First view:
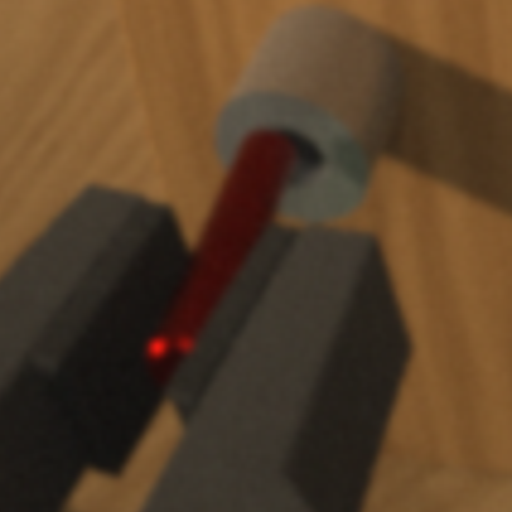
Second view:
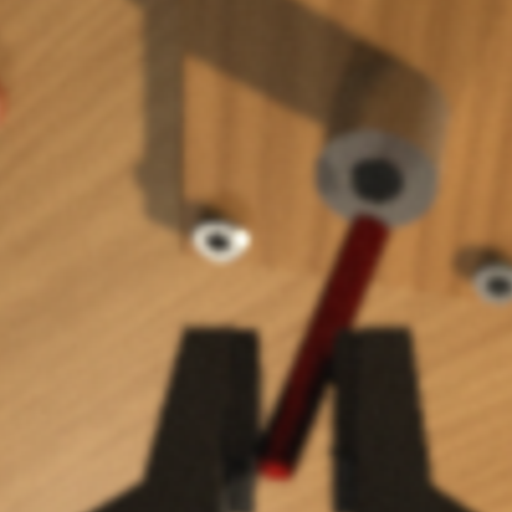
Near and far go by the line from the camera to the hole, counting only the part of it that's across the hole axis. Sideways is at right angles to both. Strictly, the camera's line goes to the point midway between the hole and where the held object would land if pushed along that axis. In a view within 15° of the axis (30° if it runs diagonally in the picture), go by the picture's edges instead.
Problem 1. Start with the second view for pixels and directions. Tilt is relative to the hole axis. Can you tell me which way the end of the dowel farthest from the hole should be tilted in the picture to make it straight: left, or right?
Right
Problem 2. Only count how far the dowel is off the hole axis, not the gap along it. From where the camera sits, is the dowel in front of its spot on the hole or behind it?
behind
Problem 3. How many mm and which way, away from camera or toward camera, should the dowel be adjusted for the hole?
3.2 mm toward the camera.
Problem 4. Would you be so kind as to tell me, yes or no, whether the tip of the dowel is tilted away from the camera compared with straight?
No
